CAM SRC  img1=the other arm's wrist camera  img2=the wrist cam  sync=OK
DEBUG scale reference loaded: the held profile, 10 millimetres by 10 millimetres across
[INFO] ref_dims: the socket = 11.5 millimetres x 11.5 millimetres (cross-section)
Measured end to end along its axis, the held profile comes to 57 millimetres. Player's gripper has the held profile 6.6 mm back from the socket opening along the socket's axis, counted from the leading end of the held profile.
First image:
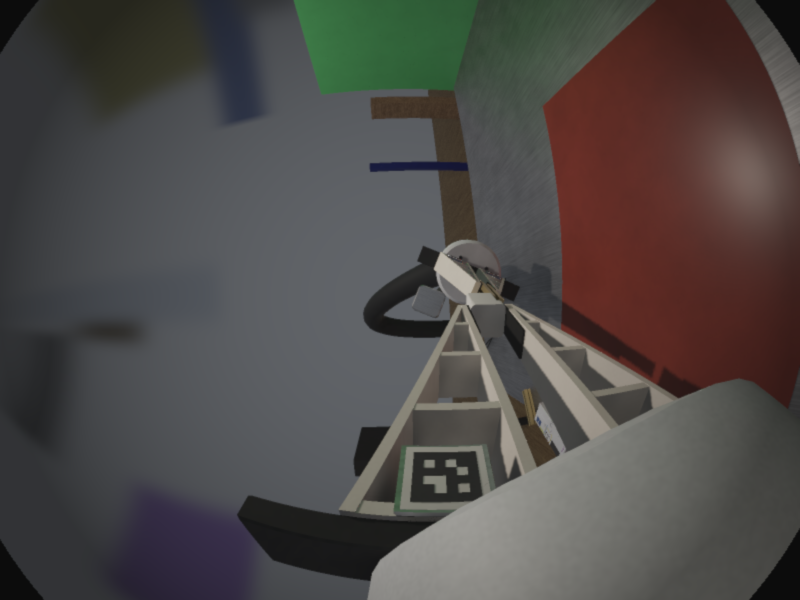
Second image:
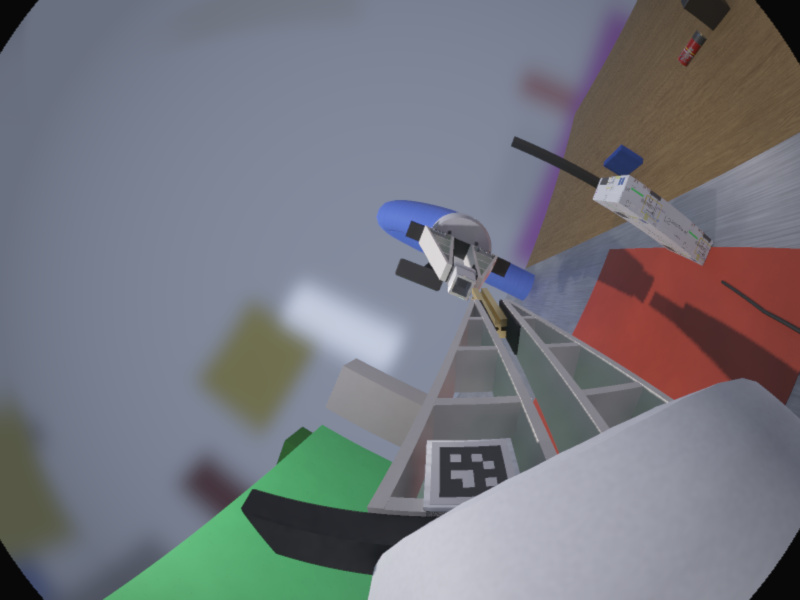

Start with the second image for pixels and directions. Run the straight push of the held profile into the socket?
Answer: Not yet. Swing the held profile's rear end 5 deg to the left, pivoting on its tip. Roll it 23 deg clockwise, as seen from its rear end. Move the held profile 11 mm to the left and 5 mm nearer to the camera. Then push it straight in.
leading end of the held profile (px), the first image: (494, 304)
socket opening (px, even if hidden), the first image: (478, 305)
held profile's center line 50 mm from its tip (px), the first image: (483, 289)
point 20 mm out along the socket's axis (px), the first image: (473, 296)
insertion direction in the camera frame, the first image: [-0.10, 0.28, -0.96]
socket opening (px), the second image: (462, 287)
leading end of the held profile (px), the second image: (479, 295)
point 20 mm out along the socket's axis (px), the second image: (462, 297)
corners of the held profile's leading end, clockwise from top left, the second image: (471, 287), (486, 287), (485, 302), (471, 302)
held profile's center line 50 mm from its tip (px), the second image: (494, 323)
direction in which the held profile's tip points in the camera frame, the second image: [0.11, -0.29, 0.95]
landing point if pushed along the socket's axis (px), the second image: (478, 291)
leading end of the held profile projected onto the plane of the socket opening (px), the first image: (496, 307)
